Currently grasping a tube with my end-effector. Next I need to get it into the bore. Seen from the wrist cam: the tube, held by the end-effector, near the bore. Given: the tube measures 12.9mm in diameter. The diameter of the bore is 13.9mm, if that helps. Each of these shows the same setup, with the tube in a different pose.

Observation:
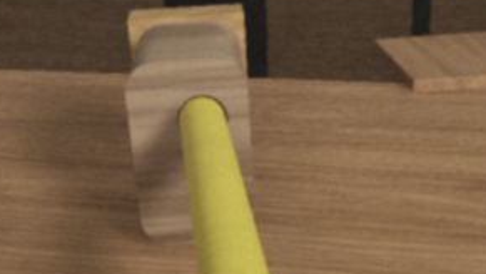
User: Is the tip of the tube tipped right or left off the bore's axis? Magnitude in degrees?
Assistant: Left, 4°
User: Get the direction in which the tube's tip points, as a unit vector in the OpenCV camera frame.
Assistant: [-0.15, -0.39, 0.91]

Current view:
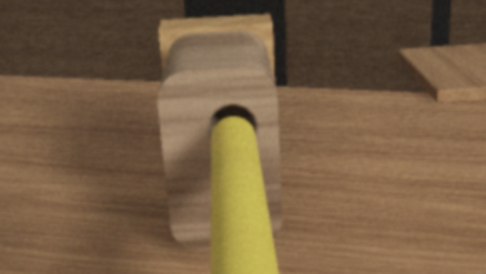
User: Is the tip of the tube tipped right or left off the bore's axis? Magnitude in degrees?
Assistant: Left, 1°
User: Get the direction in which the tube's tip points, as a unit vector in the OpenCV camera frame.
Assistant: [-0.07, -0.34, 0.94]

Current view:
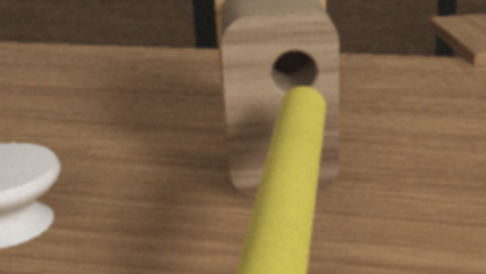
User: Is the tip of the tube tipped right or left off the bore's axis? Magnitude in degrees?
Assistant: Right, 10°
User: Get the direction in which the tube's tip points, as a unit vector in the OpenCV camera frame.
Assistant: [0.11, -0.42, 0.90]

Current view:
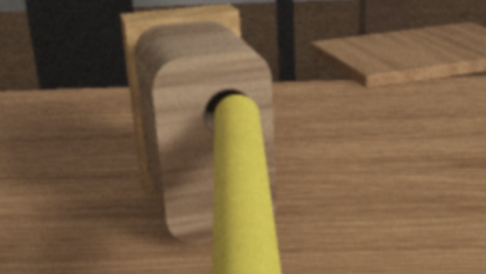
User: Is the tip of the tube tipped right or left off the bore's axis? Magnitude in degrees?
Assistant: Right, 13°
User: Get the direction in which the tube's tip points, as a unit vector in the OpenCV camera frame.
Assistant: [-0.06, -0.40, 0.91]

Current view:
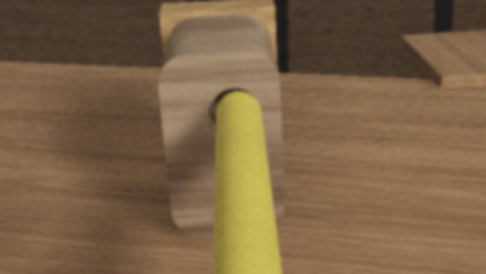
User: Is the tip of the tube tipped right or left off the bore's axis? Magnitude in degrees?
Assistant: 0°
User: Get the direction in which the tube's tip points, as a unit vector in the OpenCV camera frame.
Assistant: [-0.05, -0.41, 0.91]

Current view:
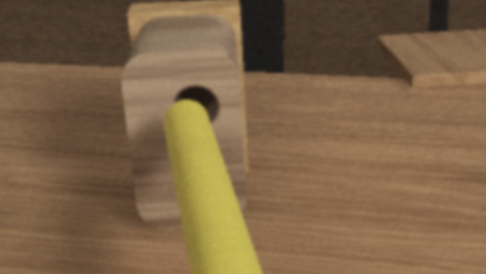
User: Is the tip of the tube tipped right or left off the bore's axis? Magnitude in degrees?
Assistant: Left, 7°
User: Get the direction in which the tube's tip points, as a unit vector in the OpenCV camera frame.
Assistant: [-0.19, -0.39, 0.90]

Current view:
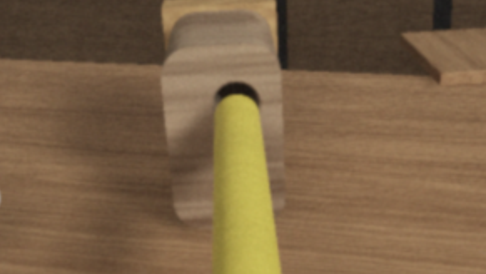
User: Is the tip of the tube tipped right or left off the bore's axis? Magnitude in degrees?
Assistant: 0°
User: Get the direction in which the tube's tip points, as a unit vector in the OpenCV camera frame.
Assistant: [-0.06, -0.40, 0.91]

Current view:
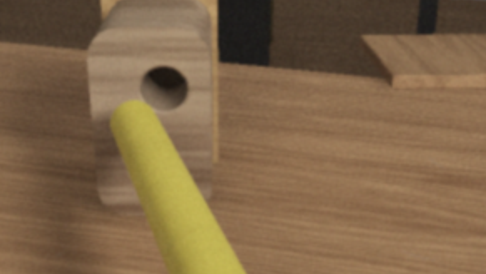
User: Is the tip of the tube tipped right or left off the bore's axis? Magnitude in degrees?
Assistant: Left, 15°
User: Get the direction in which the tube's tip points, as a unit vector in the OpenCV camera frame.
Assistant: [-0.32, -0.38, 0.87]
